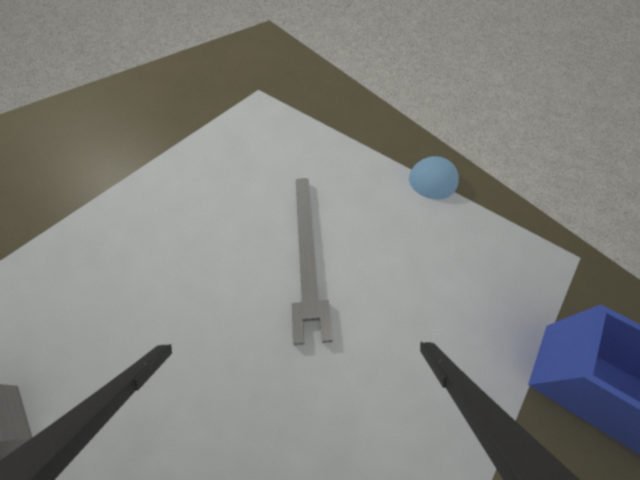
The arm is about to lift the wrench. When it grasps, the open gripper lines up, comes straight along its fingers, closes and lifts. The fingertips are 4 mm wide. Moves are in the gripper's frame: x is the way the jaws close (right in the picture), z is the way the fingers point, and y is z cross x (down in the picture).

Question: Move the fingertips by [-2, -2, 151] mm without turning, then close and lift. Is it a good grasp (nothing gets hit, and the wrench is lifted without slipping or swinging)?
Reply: Yes.

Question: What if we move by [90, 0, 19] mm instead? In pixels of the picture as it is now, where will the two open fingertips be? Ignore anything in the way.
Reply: [392, 324] and [606, 322]

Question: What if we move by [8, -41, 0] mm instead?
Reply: [184, 245] and [447, 242]
